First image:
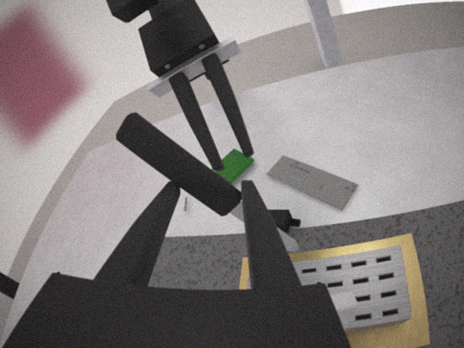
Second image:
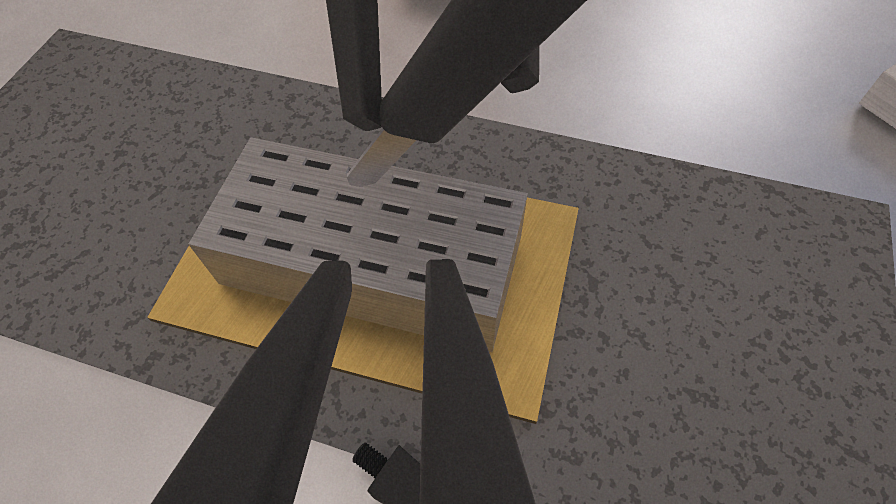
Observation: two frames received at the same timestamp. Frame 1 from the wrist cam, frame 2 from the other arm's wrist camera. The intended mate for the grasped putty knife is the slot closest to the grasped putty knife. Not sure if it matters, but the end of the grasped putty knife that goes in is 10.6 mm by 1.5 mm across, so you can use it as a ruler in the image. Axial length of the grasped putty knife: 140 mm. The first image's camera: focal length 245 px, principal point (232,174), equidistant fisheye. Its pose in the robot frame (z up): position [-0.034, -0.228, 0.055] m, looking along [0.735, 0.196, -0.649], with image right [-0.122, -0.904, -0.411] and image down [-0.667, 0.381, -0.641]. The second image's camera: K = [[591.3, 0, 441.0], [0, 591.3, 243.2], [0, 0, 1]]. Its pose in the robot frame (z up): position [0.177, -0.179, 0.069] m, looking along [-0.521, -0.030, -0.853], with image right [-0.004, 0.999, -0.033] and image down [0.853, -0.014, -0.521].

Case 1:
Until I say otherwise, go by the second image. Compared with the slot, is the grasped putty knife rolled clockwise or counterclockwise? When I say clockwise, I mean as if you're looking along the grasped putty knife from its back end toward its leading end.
Counterclockwise
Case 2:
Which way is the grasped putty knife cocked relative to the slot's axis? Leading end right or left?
Left
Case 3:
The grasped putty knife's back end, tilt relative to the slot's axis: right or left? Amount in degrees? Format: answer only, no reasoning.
19° right
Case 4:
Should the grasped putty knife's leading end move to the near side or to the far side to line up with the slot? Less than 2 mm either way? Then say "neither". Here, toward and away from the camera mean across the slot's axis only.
Near side
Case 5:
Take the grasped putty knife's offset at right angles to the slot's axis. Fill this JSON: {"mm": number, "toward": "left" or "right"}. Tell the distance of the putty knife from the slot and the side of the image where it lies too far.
{"mm": 2, "toward": "right"}
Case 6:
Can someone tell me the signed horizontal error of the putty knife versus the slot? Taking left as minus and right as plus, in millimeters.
+2 mm
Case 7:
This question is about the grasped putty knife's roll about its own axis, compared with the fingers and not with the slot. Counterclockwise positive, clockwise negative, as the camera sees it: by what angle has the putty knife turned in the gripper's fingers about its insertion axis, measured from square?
-6°
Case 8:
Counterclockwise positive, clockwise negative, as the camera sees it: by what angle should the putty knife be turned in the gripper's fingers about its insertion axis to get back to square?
6°
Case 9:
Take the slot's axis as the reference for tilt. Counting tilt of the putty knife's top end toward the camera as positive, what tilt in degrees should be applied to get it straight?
-25°
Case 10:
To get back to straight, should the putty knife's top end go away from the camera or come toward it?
Away
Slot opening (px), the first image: (308,270)
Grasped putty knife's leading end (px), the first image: (297,250)
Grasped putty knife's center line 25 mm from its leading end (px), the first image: (273,233)
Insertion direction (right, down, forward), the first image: [0.41, 0.64, 0.65]
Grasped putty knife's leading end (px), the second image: (355,185)
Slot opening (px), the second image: (372,265)
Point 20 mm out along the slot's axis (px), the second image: (366,242)
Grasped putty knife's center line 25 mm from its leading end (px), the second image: (374,162)
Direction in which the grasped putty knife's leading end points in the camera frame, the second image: [-0.39, 0.21, 0.90]
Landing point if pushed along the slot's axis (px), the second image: (374,259)
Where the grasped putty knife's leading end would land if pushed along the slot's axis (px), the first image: (308,273)
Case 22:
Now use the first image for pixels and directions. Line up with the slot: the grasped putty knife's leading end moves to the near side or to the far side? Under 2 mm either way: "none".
Far side
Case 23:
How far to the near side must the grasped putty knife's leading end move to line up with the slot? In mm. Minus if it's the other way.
-3
